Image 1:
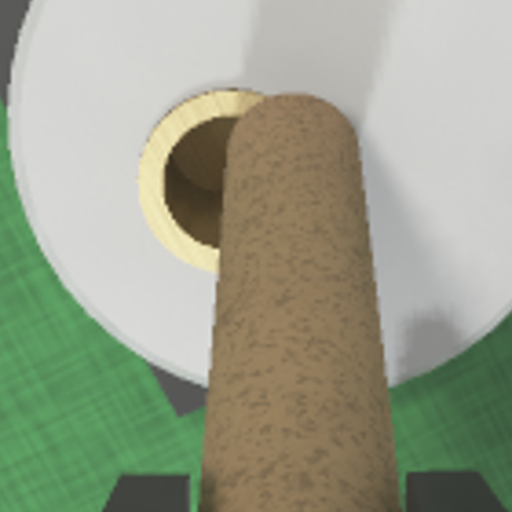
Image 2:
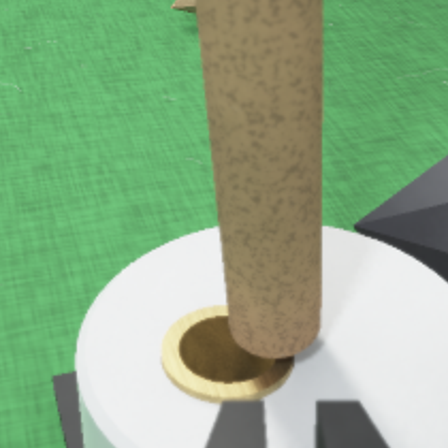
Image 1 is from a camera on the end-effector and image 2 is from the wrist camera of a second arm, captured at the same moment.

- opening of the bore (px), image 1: [231, 183]
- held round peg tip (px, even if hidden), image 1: [293, 151]
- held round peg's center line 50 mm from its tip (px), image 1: [297, 347]
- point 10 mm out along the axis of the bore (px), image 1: [232, 201]
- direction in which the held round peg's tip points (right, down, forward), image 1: [0.04, -0.38, 0.93]
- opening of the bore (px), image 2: [227, 347]
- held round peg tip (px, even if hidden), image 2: [275, 323]
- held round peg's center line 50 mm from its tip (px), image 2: [264, 106]
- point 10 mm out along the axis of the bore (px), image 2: [228, 305]
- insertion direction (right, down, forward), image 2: [-0.02, 0.83, 0.55]
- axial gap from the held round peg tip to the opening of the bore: 2.9 mm
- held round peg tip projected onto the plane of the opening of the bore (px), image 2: [274, 336]
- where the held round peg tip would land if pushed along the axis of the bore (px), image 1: [292, 147]
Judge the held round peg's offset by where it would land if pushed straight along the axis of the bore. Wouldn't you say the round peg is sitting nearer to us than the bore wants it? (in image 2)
No
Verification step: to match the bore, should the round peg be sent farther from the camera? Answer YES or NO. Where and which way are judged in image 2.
NO
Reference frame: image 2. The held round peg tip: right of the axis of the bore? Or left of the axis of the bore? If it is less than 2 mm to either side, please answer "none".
right
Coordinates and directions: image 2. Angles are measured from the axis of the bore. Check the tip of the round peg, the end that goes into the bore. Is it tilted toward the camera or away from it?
Away from it
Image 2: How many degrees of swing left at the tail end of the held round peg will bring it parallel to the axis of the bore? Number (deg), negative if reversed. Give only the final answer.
-4
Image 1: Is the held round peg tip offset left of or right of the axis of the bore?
right
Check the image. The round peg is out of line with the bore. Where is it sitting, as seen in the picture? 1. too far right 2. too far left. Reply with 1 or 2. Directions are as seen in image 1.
1
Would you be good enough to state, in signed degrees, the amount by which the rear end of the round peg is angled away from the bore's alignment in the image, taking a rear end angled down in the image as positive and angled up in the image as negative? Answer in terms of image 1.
+11°
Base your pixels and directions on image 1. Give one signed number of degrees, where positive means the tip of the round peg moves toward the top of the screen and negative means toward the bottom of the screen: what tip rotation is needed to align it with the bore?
-11
